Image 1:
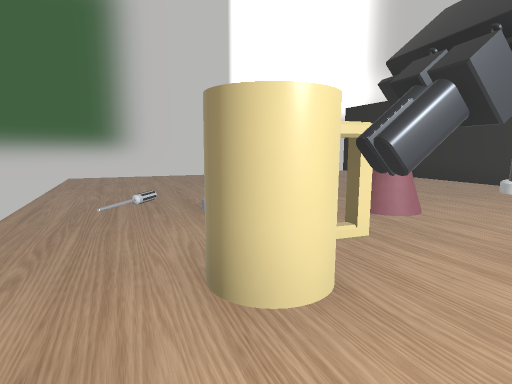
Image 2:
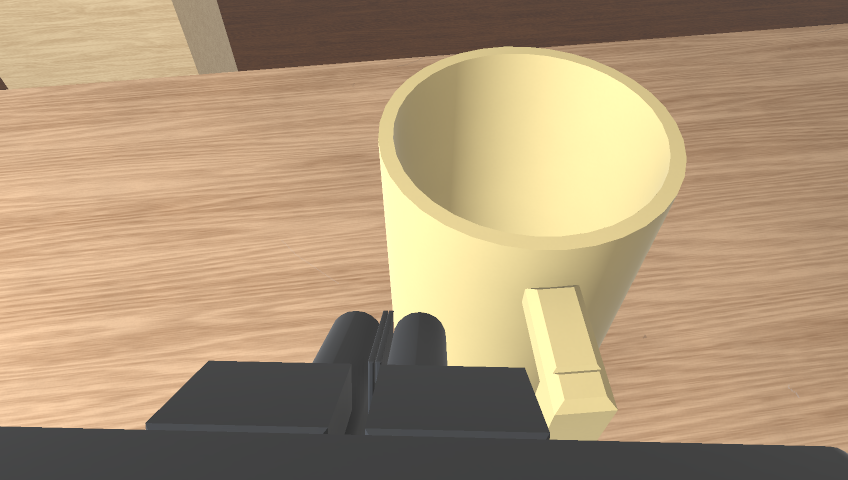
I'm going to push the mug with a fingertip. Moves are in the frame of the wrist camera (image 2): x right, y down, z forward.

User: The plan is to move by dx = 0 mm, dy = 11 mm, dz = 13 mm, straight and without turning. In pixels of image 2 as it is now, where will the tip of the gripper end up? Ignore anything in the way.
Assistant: (391, 388)

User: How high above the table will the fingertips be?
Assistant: 52 mm

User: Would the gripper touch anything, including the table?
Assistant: No.

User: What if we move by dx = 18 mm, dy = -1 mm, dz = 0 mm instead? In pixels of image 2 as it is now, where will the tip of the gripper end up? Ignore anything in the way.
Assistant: (464, 354)

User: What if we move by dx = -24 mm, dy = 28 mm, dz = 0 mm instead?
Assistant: (286, 477)

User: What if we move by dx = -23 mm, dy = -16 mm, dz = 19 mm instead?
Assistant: (306, 282)

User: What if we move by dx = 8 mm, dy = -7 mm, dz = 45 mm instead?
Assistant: (424, 305)

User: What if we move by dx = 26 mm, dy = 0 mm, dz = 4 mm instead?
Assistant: (497, 354)

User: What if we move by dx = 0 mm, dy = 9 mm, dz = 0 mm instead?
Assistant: (388, 396)
